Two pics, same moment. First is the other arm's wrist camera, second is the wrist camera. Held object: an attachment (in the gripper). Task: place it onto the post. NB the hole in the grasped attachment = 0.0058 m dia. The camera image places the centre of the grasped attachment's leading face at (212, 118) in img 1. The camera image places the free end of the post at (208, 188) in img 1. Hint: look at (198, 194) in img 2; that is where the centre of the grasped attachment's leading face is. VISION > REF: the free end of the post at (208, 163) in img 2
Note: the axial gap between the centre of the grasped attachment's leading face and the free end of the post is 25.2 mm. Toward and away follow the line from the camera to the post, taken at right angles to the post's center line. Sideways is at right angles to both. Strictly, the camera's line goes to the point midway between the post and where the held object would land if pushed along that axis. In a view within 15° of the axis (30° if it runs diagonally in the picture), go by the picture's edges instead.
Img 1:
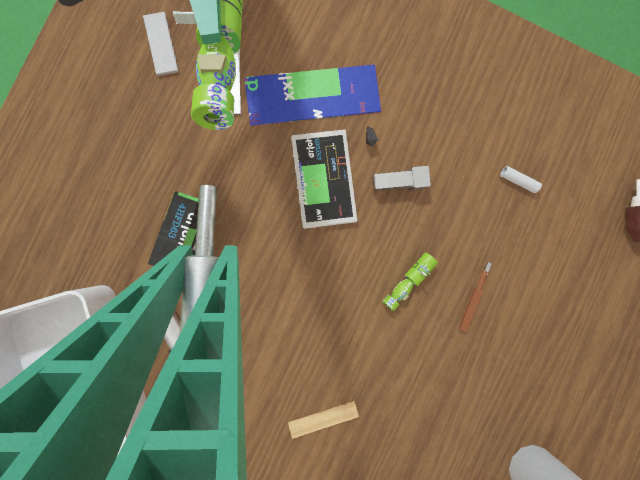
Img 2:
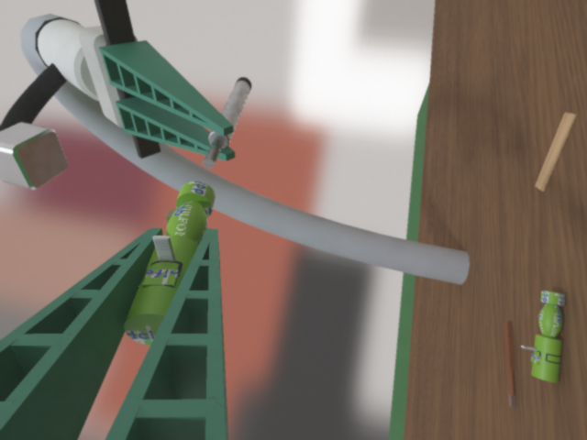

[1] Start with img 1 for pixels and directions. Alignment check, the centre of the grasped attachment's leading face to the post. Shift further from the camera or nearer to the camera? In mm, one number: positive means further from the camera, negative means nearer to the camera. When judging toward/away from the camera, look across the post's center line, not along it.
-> -2

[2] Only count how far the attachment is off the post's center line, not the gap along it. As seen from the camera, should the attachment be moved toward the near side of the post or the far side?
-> near

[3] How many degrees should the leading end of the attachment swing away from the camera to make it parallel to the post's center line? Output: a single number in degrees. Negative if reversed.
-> 4.2

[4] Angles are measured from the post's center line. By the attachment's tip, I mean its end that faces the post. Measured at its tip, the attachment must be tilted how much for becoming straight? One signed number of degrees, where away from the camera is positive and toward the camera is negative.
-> +4.2°
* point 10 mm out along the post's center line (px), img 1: (210, 158)
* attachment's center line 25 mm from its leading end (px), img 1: (217, 58)
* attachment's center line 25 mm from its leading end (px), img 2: (184, 237)
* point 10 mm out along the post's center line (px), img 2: (203, 175)
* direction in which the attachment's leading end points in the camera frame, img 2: [-0.03, -0.64, 0.77]
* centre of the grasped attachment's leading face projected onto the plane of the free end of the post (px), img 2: (212, 162)
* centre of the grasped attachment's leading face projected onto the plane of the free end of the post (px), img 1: (207, 189)

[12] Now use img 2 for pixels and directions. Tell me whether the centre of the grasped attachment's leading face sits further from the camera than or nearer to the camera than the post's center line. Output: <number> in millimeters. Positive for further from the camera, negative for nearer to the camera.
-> -1
